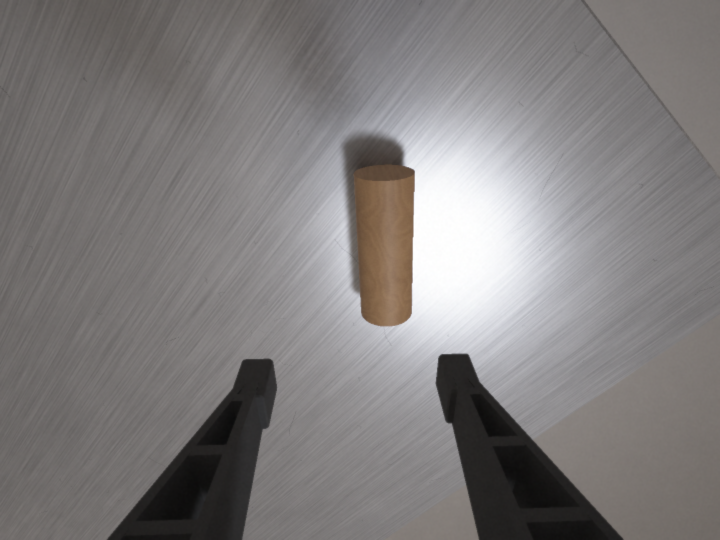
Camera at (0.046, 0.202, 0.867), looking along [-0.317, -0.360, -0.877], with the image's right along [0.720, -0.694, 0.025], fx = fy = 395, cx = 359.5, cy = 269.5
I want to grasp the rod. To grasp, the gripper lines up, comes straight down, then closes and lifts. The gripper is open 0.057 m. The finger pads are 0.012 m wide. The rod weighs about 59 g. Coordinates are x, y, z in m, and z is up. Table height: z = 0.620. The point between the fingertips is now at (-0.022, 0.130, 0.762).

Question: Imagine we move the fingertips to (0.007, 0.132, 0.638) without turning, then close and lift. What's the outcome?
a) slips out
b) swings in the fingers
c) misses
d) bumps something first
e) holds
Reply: e

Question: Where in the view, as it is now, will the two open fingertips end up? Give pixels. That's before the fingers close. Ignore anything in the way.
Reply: (338, 200) and (432, 198)
